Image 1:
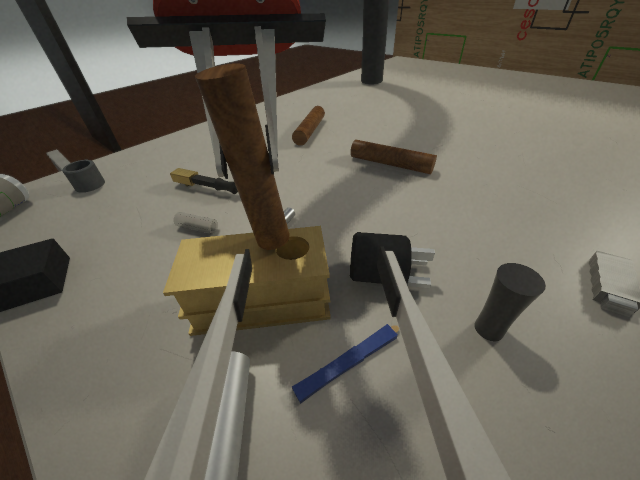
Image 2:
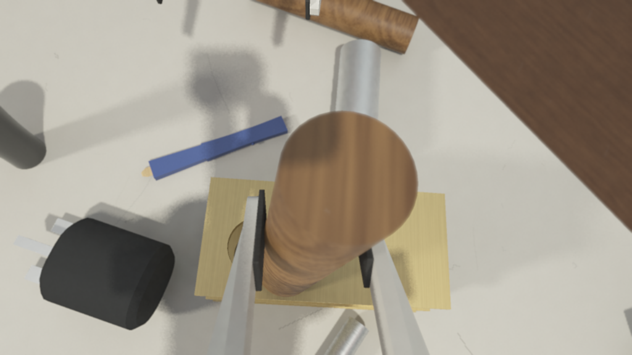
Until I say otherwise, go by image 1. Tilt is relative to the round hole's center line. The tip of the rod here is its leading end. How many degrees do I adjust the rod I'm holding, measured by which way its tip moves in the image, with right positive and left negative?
-5°

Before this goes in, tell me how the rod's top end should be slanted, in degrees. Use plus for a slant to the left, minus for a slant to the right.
-5°

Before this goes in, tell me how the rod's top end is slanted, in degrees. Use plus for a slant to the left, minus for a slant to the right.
+5°

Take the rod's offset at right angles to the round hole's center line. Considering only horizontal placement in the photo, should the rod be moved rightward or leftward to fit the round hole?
It should be moved rightward.

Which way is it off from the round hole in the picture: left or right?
Left

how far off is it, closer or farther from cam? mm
farther, 8 mm
